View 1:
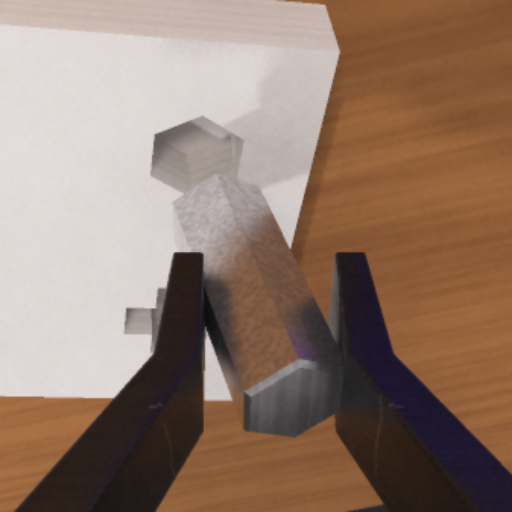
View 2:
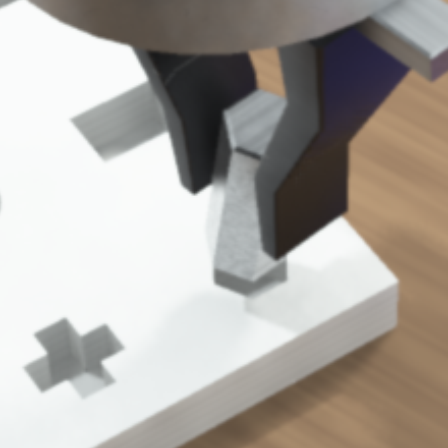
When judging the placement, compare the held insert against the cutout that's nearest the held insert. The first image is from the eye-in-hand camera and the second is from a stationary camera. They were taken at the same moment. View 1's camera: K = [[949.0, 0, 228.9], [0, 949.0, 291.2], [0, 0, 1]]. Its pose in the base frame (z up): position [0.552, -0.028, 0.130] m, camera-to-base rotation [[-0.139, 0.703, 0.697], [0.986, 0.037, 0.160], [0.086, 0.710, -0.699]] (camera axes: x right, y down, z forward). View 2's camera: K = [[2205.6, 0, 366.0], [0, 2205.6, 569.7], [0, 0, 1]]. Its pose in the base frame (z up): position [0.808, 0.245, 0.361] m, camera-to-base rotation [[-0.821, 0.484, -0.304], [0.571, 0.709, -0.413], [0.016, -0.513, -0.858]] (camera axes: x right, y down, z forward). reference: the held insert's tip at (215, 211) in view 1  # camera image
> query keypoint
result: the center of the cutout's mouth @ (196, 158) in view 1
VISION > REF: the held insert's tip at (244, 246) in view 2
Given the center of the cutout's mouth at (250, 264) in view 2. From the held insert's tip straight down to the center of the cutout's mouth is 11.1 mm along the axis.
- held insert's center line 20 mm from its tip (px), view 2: (254, 193)
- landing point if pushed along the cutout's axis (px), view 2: (246, 279)
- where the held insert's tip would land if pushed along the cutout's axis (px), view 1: (210, 171)
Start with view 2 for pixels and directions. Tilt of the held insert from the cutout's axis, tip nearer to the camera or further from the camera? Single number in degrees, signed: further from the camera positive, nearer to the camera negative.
8
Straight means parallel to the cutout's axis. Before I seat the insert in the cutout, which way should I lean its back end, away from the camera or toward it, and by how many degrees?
Away from the camera, by 8 degrees.
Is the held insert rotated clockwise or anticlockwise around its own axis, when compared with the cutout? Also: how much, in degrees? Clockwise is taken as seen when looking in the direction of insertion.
8° anticlockwise
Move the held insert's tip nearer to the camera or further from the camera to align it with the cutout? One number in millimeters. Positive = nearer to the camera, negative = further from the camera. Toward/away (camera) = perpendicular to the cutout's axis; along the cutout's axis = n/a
-4.0
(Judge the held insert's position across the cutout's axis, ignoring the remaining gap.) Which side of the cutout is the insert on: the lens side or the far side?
the lens side
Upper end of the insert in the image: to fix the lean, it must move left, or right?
left
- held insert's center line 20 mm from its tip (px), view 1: (248, 289)
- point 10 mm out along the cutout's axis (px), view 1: (200, 193)
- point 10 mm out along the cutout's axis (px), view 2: (248, 234)
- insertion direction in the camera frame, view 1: [-0.09, -0.71, 0.70]
